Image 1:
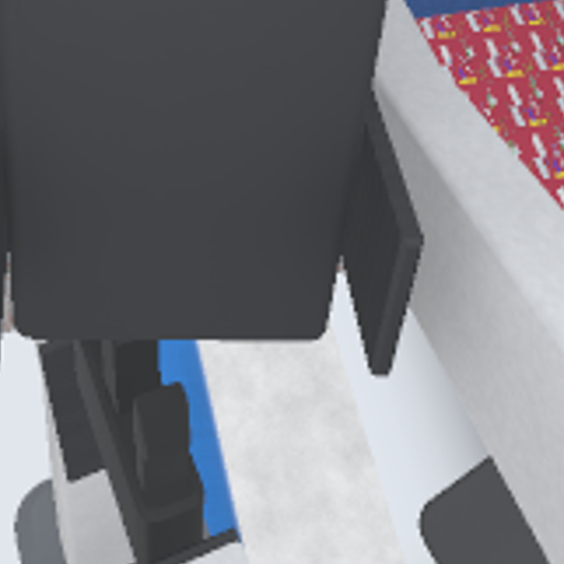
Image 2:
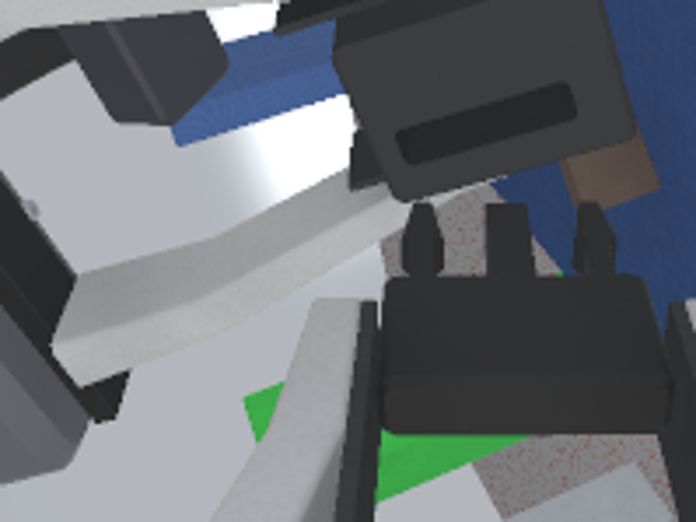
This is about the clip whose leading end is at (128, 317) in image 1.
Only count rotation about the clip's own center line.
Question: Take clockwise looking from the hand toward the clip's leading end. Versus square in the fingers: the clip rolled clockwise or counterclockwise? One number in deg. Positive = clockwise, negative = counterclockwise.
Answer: 0
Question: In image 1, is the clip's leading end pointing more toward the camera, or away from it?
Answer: Toward
